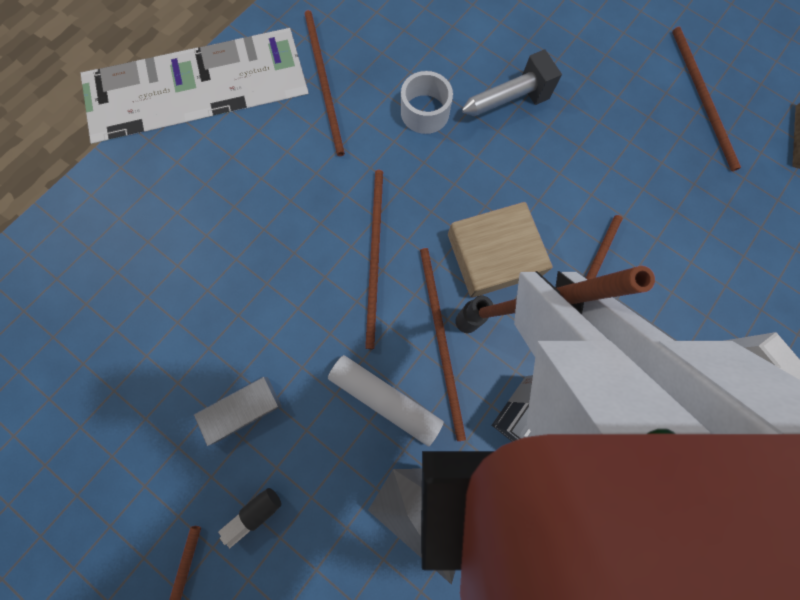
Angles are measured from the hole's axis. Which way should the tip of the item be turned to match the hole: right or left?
Right
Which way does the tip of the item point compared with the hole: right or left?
Left
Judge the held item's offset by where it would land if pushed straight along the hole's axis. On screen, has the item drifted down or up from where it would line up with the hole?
Down
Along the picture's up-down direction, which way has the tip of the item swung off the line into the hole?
Upward
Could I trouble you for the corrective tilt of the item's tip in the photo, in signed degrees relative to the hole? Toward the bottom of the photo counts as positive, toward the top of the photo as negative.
+8°
